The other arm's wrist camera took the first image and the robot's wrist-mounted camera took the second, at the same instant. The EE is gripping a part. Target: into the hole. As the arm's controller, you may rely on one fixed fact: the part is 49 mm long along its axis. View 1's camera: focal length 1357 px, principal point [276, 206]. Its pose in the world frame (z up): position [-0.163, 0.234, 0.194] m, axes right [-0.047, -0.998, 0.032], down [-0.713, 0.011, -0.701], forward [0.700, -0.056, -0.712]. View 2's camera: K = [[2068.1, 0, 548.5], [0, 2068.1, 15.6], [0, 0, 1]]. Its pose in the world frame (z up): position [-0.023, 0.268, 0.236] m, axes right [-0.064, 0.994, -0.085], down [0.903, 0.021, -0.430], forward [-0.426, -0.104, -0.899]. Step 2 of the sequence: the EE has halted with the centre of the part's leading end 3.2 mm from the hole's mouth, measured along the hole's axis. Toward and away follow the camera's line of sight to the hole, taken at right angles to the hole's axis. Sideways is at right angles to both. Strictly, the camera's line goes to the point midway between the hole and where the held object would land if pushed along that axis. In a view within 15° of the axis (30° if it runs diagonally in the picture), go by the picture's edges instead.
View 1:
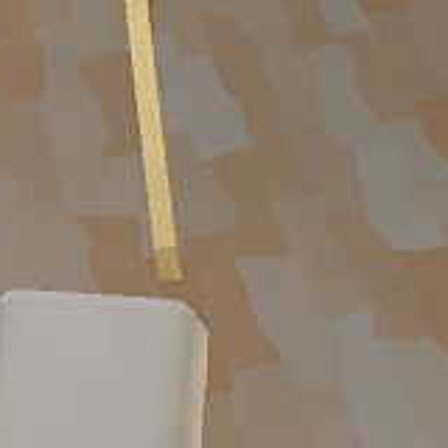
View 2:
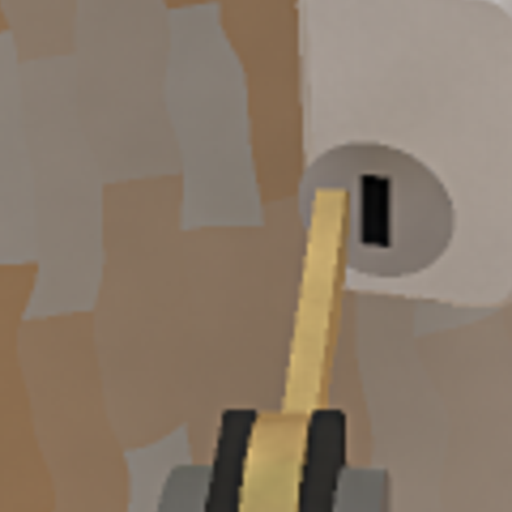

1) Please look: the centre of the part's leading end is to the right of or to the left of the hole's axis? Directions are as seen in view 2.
Left
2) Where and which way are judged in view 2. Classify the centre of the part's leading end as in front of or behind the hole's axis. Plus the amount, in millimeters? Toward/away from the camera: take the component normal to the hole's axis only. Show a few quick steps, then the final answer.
View 2: tip at [335, 201], hole at [375, 210]
View 1: tip at [171, 282], hole at [149, 315]
Let g be the gap along the axis, d the offset away from view 2's camera, and s the offset to the right in view 2
s ≈ -3.0 mm
In view 2 it looks 0.6 mm out along the axis: 0.62 g + 0.79 d + 0.01 s = 0.6
In view 1 it looks 3.4 mm out along the axis: 1.0 g - 0.07 d - 0.04 s = 3.4
Solving: g = 3.2 mm, d = -1.7 mm
Final answer: In front, 1.7 mm
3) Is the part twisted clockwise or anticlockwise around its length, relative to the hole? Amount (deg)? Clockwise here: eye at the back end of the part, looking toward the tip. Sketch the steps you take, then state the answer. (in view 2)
Across its tip, its midline runs from [321, 201] to [350, 201]
Matched to the hole, that would run from [321, 201] to [350, 201]
So it's rolled about 0°
Final answer: 0°
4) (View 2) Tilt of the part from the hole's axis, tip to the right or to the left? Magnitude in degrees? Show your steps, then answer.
Tip at [335, 201]
30 mm back along its center line: [296, 485]
If it were straight, that would be at [202, 474]
The difference has a component of 89.5 px to the right
At about 16.27 px/mm, that's 89.5 / 16.27 = 5.5 mm
Its back end leans asin(5.5 / 30) = 11° that way, so its tip points to the left
Final answer: Left, 11°
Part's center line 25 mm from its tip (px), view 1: [142, 38]
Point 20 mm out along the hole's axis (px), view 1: [164, 119]
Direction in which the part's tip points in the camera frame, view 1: [0.13, 0.98, -0.17]
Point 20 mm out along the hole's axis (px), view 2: [299, 378]
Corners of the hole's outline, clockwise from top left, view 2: [359, 173], [390, 177], [391, 247], [361, 243]
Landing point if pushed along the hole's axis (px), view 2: [347, 177]
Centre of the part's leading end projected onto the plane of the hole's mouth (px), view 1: [168, 314]
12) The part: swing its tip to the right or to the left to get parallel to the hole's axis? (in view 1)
Left
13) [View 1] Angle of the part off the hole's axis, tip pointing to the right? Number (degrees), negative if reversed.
11
